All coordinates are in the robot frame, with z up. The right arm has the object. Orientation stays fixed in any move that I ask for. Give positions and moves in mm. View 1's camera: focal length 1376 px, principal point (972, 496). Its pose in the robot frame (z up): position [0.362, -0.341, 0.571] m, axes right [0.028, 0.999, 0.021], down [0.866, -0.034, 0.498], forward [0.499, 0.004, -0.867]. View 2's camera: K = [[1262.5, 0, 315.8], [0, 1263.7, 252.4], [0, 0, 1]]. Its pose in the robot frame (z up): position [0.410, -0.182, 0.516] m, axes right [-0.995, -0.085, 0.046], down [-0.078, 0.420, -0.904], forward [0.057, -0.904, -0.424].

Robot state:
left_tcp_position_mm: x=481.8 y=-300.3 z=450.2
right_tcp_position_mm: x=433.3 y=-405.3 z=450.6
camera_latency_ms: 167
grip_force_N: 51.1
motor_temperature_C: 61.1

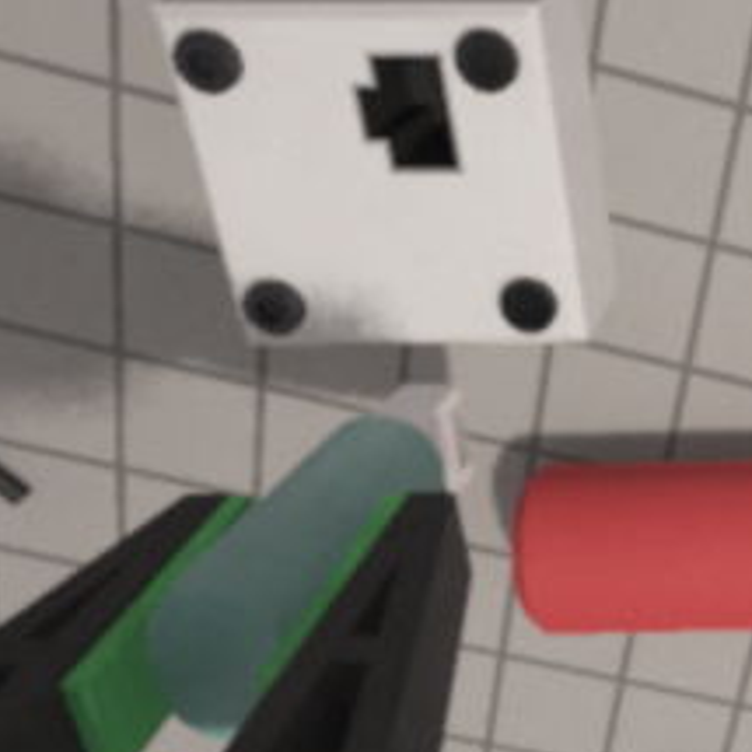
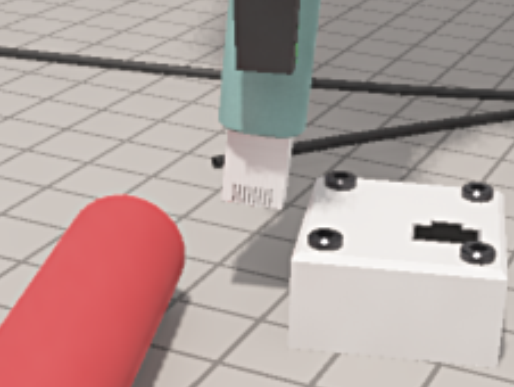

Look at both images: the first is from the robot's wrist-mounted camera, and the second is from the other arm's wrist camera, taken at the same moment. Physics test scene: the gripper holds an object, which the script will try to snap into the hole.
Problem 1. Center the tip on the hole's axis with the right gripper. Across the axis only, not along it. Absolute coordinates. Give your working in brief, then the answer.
Now at x=433.3 y=-405.3 z=450.6
Move by x=-37.2 y=5.0 z=0.0
x: 433.3 - 37.2 = 396.1
y: -405.3 + 5.0 = -400.3
z: 450.6 + 0.0 = 450.6
Answer: x=396.1 y=-400.3 z=450.6

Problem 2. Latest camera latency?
167 ms
